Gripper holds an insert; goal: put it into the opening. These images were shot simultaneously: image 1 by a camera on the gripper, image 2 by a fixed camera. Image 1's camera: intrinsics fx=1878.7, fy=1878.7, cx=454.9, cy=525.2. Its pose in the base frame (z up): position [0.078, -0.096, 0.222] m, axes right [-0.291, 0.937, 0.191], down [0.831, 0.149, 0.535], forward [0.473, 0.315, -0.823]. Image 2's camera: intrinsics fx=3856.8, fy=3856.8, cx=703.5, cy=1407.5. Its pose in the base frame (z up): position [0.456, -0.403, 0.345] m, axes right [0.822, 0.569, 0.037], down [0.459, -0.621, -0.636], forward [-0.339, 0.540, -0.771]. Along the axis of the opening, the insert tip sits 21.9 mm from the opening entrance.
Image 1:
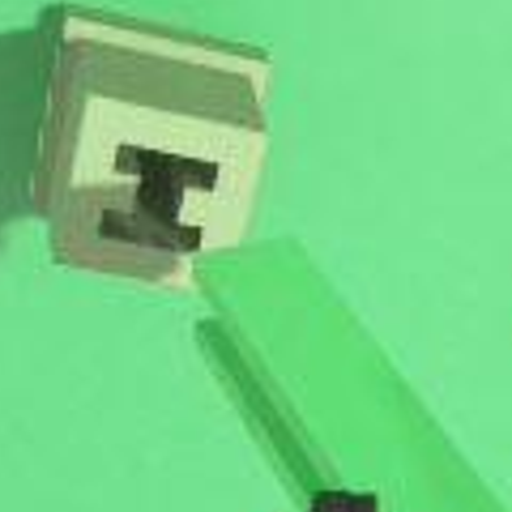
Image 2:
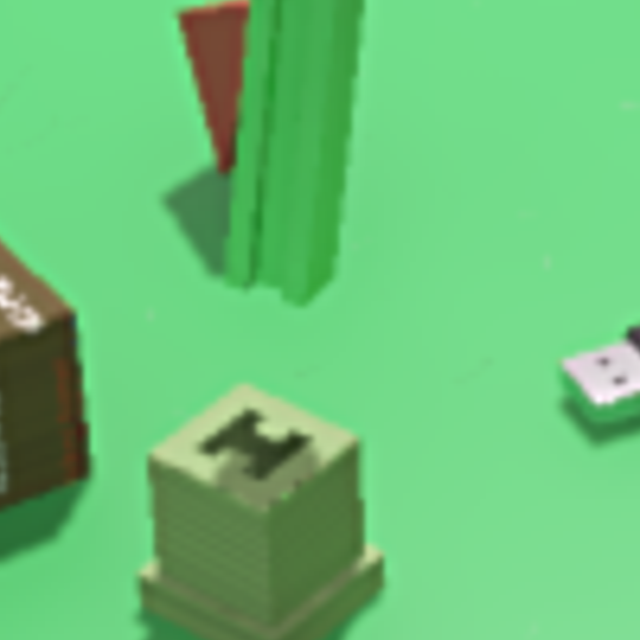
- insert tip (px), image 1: (244, 291)
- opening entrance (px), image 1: (158, 200)
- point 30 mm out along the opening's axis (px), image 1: (176, 313)
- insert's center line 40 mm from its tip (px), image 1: (381, 488)
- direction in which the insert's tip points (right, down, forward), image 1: [-0.40, -0.55, 0.73]
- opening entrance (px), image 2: (253, 444)
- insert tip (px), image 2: (280, 281)
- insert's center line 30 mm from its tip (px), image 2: (301, 66)
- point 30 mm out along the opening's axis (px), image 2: (242, 258)
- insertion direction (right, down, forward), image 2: [-0.04, 0.64, 0.77]
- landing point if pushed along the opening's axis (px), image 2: (287, 415)
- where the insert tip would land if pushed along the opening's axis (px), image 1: (225, 211)

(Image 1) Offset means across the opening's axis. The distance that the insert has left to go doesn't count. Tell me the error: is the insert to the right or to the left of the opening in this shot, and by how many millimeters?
To the right, 7 millimeters

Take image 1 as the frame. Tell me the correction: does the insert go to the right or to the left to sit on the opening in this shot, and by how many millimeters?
To the left, 7 millimeters

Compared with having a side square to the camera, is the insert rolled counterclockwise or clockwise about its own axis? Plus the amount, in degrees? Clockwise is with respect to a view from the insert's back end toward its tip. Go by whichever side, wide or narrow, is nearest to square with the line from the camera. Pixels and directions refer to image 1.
clockwise, 28°

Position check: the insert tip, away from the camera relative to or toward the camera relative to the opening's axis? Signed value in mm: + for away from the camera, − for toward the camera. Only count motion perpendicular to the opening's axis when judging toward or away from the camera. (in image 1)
3

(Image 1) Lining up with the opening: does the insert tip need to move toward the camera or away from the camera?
toward

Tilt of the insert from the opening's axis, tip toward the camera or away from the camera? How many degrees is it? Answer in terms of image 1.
toward, 5°

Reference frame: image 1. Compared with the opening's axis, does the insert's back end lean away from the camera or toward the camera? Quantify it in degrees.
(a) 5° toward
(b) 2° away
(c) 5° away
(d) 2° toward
c

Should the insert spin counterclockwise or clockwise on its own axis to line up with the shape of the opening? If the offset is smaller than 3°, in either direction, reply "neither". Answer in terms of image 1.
clockwise

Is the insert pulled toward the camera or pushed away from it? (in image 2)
pushed

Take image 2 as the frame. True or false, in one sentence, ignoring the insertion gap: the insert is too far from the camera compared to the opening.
True, it is too far from the camera.
